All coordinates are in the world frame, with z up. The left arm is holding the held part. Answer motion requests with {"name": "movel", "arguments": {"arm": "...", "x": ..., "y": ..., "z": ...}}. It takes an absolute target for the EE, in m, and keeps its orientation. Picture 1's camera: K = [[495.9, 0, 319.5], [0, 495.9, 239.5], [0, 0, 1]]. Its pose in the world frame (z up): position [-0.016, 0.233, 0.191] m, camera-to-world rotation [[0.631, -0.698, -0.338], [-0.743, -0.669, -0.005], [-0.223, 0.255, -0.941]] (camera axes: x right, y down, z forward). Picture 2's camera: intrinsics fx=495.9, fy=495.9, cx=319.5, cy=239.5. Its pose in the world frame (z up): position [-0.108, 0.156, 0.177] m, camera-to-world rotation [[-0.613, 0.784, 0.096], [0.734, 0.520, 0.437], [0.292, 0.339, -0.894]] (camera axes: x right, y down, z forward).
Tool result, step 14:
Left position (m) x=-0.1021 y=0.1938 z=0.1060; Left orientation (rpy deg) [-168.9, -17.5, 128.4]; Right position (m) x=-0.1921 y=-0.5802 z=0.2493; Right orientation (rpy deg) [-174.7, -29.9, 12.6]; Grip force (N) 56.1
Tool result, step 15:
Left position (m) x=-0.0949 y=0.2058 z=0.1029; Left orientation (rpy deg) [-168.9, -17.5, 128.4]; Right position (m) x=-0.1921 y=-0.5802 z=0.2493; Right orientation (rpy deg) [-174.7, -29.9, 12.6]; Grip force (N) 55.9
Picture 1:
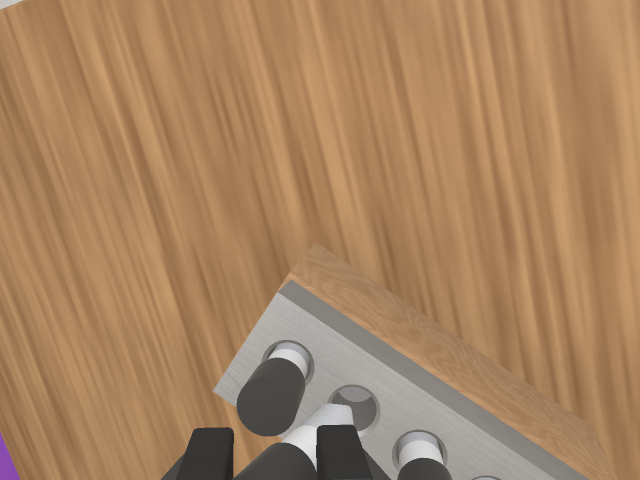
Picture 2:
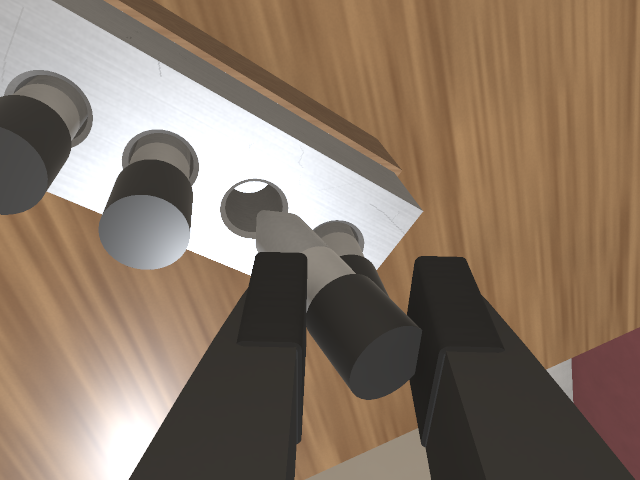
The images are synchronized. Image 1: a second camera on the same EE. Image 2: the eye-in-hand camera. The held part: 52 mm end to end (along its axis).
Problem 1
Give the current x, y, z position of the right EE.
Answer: x=-0.1921 y=-0.5802 z=0.2493
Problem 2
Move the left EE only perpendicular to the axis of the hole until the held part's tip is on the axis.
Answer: {"name": "movel", "arguments": {"arm": "left", "x": -0.0944, "y": 0.2040, "z": 0.1029}}
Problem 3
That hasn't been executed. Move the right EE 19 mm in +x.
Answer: {"name": "movel", "arguments": {"arm": "right", "x": -0.1731, "y": -0.5802, "z": 0.2493}}
